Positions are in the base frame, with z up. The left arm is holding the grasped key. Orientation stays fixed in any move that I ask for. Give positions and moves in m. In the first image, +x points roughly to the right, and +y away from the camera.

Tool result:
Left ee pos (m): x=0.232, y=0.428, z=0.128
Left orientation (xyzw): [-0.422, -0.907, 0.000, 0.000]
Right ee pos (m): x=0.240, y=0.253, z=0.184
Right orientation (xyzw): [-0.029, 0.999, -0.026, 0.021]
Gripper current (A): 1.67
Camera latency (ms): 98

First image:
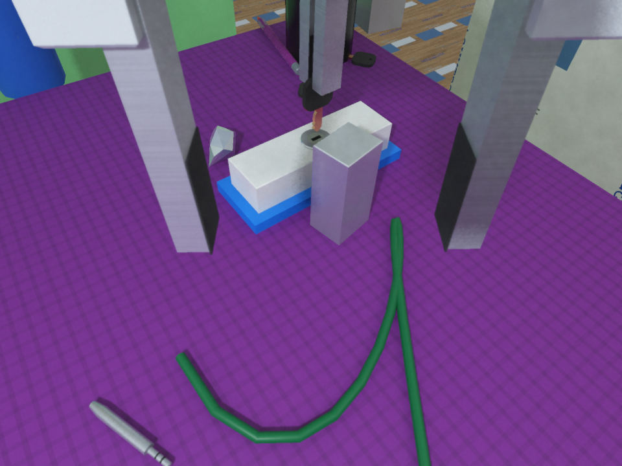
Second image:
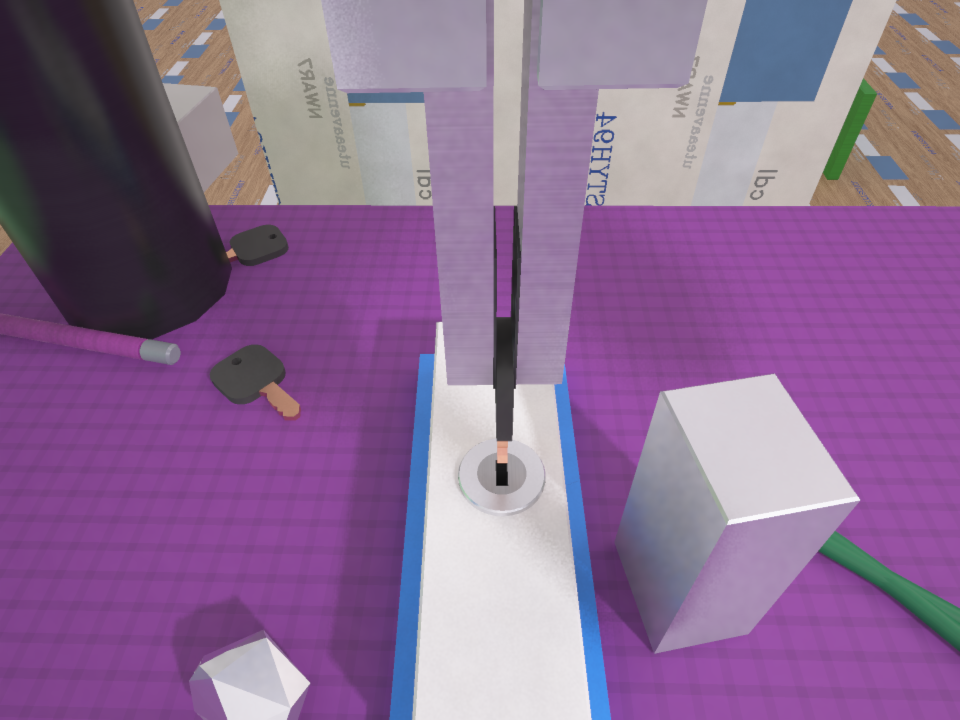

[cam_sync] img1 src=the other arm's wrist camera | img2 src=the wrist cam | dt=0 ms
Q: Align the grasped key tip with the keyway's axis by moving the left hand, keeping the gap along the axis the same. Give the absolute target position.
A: x=0.232, y=0.428, z=0.128
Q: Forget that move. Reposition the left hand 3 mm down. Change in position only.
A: x=0.000, y=0.000, z=-0.003
